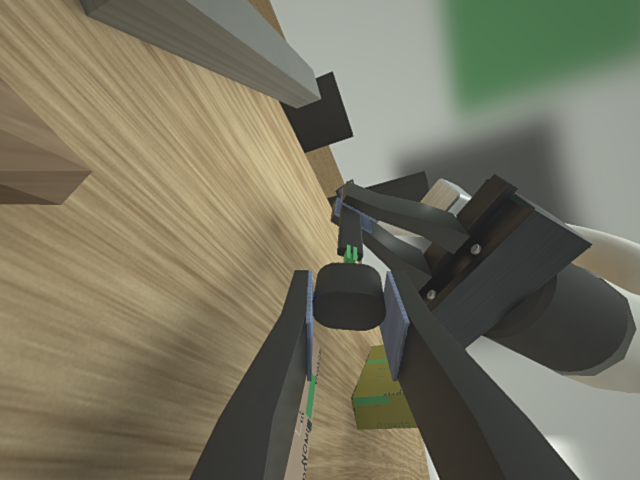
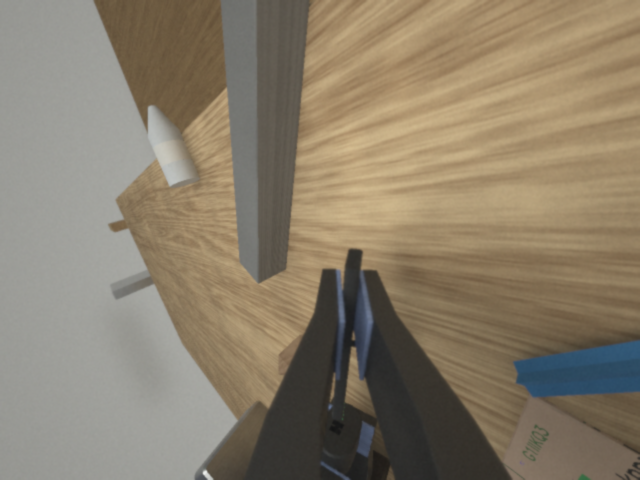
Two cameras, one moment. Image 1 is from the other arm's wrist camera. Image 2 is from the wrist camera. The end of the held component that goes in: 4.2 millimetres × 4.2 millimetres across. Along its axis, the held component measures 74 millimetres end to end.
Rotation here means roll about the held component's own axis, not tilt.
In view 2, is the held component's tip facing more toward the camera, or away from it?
away

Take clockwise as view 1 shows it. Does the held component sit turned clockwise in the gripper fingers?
no

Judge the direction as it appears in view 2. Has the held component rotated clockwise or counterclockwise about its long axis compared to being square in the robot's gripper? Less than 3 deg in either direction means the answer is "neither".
clockwise

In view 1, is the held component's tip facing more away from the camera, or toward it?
toward
